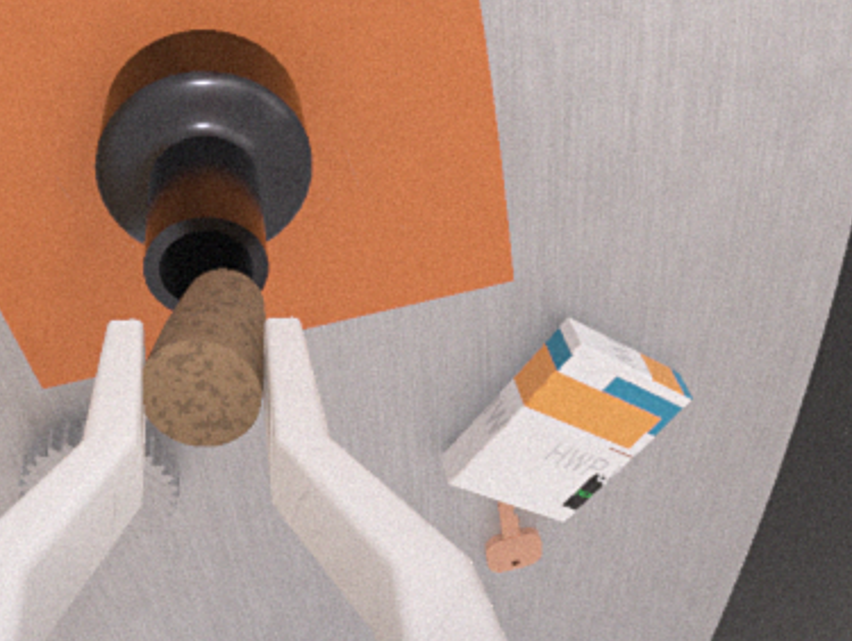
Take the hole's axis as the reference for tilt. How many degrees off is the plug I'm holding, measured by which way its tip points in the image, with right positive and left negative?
8.5°
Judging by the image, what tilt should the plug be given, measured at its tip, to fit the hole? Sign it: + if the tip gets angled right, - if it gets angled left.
-8.5°
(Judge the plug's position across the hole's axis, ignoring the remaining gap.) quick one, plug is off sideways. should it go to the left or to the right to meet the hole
to the left
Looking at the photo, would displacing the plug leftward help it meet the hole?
Yes
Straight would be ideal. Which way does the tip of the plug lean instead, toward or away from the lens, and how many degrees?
Away from the lens, 12.8°
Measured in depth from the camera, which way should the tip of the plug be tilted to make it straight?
Toward the camera
